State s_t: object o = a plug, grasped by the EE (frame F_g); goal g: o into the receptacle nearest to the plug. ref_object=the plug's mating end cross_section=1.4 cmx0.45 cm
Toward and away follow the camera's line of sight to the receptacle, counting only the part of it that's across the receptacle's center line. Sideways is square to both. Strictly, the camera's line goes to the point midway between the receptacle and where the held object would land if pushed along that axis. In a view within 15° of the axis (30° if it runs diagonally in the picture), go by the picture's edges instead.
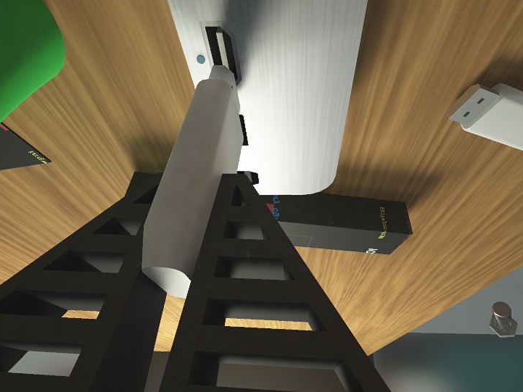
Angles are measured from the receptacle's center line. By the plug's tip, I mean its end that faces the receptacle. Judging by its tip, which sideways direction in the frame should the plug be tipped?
Left
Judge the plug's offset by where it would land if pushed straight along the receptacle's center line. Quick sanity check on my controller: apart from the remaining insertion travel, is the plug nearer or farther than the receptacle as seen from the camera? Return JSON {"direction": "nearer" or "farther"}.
{"direction": "farther"}
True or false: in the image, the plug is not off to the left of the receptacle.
True
